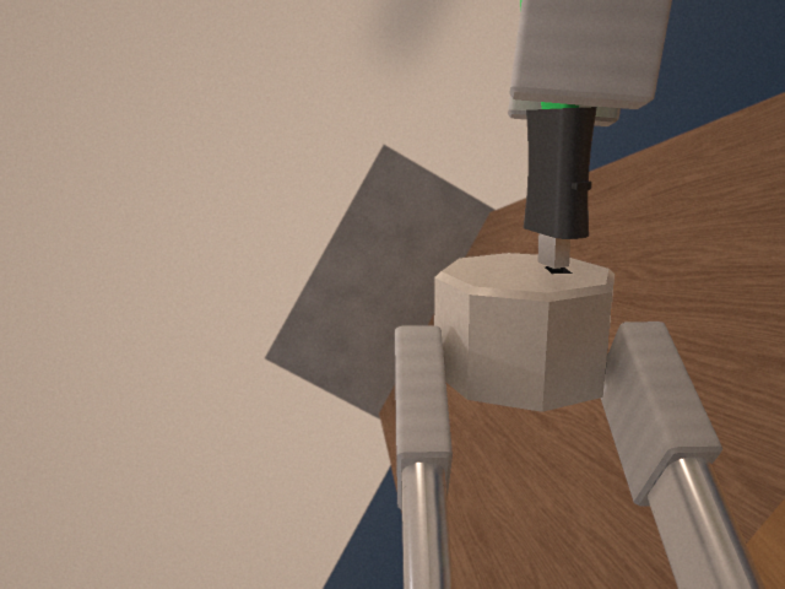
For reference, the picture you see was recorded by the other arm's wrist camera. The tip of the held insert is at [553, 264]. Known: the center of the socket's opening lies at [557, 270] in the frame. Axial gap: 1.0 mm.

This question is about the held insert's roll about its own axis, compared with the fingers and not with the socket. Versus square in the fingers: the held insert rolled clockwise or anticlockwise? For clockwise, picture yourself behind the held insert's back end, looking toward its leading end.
Anticlockwise
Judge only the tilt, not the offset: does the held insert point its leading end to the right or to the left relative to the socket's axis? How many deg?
Right, 1 degree
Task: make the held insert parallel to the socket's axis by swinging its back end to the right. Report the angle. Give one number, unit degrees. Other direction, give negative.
1
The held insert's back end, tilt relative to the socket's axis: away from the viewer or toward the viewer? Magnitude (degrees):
Toward, 2 degrees
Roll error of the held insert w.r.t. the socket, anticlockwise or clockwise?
Anticlockwise
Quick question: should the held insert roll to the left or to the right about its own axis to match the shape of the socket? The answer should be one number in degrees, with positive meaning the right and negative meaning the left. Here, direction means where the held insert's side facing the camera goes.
-20
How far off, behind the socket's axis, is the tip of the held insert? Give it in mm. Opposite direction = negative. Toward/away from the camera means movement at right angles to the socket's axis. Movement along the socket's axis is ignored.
-1.2
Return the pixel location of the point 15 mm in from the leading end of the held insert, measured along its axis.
[557, 157]
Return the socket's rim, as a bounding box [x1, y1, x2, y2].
[543, 266, 573, 273]
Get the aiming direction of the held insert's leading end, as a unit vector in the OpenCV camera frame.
[0.04, 0.95, 0.30]
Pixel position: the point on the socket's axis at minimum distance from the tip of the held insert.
[558, 263]
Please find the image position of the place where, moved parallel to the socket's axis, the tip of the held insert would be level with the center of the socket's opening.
[552, 271]
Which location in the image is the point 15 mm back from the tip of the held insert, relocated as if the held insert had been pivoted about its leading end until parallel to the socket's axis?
[559, 157]
